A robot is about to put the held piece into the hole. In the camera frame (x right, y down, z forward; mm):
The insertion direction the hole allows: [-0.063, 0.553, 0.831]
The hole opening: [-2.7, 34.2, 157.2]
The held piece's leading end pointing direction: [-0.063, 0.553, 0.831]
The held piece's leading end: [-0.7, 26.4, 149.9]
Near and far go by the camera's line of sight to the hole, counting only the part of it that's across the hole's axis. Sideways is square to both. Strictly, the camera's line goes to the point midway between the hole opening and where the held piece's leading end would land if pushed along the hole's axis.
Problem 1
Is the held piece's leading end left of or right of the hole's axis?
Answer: Right
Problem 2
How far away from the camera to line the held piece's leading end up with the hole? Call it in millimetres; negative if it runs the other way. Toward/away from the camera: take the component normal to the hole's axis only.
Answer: -2.5
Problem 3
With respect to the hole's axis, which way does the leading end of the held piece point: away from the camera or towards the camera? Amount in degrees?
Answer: 0°
